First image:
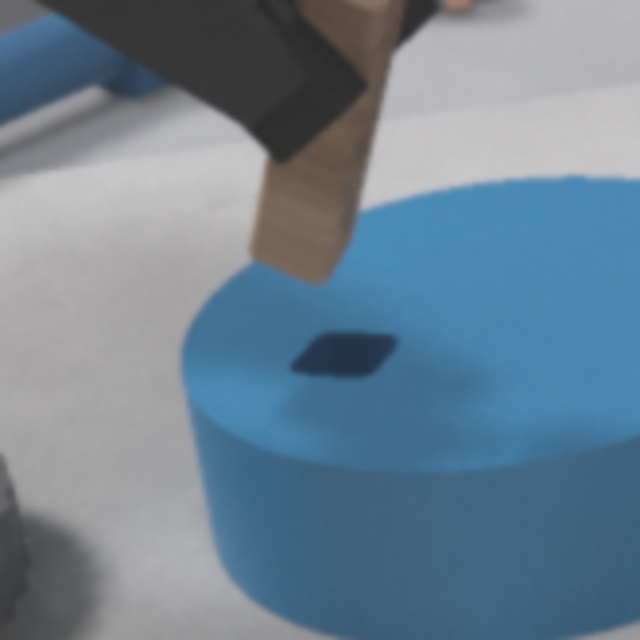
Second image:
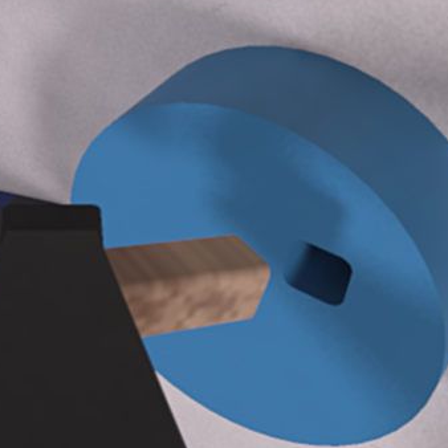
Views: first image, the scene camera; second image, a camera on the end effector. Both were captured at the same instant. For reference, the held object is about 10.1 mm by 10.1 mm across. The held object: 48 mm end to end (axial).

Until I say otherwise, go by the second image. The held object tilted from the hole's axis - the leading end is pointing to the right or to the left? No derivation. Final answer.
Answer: right

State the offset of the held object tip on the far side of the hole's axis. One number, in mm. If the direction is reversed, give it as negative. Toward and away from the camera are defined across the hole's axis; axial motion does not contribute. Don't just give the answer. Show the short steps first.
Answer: The second image: leading end at (241,276), hole at (316,273)
The first image: leading end at (300,244), hole at (345,354)
Let g be the gap along the axis, d the offset away from the second image's camera, and s the offset to the right in the second image
s ≈ -8.7 mm
In the second image it looks 6.8 mm out along the axis: 0.7 g + 0.71 d + 0.03 s = 6.8
In the first image it looks -3.0 mm across the axis (right is positive): 0.73 d - 0.68 s = -3.0
Solving: g = 22.5 mm, d = -12.2 mm
Answer: -12.2

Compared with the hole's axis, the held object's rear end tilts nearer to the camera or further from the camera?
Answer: nearer
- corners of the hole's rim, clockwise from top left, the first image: (322,329), (407,335), (369,379), (282,373)
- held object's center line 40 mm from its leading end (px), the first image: (348,14)
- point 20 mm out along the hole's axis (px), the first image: (320,206)
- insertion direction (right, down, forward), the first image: [0.09, 0.88, 0.46]
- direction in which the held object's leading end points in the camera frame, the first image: [-0.23, 0.60, 0.76]
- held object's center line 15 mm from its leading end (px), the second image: (160,287)
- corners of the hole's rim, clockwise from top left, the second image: (291,235), (355,263), (340,310), (280,282)
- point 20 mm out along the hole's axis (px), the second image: (262,343)
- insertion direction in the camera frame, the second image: [0.62, -0.52, 0.59]
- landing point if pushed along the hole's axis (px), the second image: (307,199)
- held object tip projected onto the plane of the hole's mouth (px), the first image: (329,413)

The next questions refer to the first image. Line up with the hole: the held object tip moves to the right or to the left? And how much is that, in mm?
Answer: right, 3.0 mm
